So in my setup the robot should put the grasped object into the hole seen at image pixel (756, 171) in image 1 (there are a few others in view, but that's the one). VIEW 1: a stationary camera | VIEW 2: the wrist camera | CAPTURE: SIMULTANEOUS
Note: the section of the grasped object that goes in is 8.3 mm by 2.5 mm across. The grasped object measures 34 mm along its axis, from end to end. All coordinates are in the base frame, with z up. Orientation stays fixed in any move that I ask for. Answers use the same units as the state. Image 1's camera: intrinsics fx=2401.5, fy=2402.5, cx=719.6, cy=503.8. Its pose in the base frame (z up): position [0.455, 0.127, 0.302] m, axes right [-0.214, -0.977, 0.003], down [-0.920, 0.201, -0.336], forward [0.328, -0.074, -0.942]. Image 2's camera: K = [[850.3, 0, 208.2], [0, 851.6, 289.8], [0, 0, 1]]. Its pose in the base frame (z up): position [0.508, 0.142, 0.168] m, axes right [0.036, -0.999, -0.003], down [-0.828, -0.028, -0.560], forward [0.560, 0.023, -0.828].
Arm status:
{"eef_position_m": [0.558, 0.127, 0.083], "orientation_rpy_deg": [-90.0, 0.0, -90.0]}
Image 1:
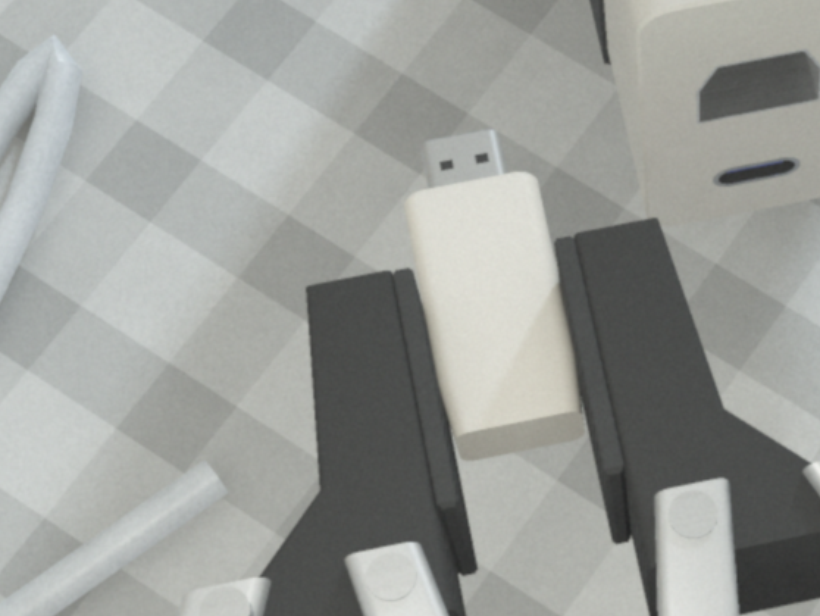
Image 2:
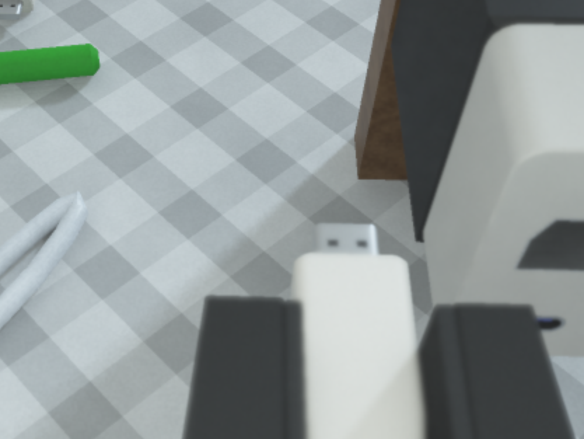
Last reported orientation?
[-90.0, 0.0, -90.0]
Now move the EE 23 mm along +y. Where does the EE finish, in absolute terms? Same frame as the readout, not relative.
[0.558, 0.150, 0.083]
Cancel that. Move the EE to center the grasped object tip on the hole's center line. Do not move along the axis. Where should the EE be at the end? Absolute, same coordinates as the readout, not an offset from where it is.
[0.558, 0.095, 0.057]
